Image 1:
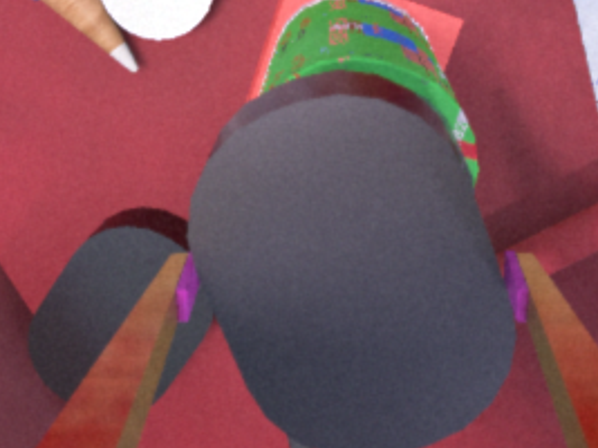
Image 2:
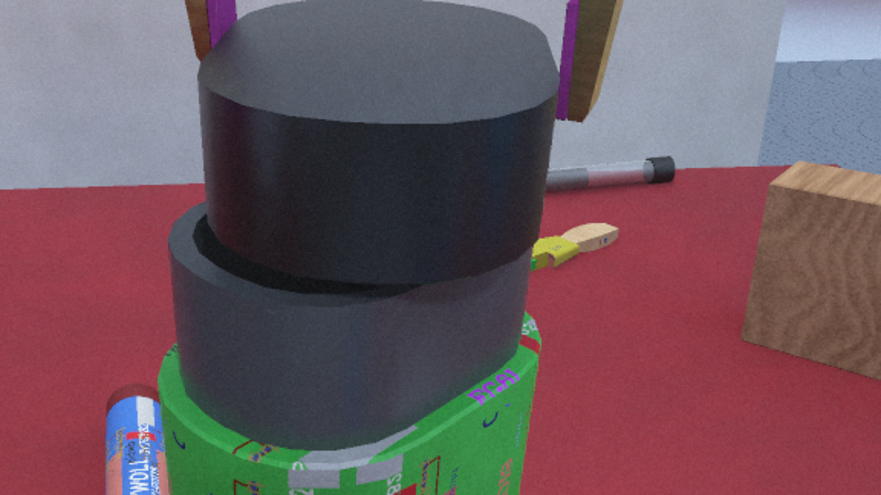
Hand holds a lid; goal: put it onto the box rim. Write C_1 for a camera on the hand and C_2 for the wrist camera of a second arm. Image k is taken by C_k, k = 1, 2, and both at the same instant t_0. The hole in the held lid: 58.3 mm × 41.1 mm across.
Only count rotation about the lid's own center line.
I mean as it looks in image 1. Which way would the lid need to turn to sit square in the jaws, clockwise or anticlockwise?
Clockwise

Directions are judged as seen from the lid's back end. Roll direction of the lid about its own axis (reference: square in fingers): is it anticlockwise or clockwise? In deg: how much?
Anticlockwise, 20°

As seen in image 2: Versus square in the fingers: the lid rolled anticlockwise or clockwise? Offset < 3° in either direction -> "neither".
Anticlockwise
